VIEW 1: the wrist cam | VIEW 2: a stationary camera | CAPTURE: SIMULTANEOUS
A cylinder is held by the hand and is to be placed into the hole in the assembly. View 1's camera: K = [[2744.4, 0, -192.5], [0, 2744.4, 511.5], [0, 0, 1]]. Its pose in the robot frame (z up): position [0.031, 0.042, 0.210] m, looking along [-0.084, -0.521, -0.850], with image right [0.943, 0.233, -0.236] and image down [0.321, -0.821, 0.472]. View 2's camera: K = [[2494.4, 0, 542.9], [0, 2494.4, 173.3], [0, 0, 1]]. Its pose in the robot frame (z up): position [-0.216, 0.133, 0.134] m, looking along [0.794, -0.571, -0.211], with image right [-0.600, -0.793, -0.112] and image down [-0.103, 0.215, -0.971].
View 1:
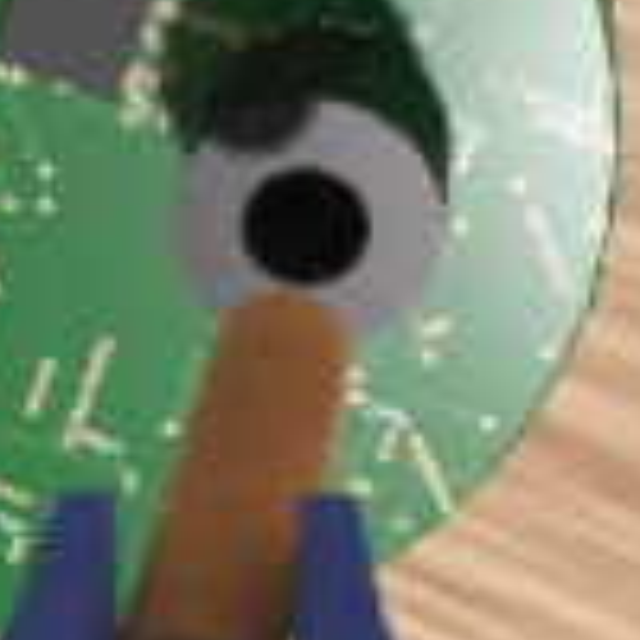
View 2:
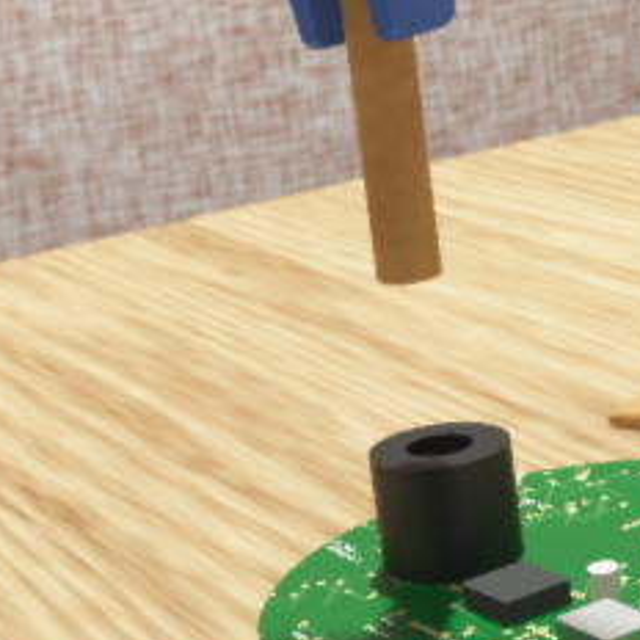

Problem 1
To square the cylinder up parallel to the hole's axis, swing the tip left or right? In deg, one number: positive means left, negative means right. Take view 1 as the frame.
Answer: 1.3
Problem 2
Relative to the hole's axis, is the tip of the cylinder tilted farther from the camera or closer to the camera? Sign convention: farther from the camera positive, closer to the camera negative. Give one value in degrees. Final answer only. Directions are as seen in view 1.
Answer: 1.0
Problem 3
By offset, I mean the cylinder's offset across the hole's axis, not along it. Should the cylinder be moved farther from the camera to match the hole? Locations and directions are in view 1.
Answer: Yes
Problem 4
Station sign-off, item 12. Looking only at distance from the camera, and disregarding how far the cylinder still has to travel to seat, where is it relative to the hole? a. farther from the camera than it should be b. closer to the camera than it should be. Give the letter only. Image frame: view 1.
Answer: b
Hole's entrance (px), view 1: [304, 227]
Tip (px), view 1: [281, 355]
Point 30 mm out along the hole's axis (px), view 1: [262, 424]
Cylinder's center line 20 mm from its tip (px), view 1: [241, 504]
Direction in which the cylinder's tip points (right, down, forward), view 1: [0.26, -0.45, 0.85]
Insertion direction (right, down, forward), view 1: [0.24, -0.47, 0.85]
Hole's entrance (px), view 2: [439, 445]
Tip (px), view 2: [409, 275]
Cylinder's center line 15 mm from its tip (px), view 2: [394, 160]
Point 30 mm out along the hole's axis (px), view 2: [410, 218]
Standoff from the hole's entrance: 22.8 mm
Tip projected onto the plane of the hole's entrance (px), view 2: [431, 447]
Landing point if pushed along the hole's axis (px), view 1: [311, 213]
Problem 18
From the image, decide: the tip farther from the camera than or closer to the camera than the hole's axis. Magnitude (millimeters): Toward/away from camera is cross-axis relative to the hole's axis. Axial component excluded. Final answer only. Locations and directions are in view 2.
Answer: 0.5 mm closer
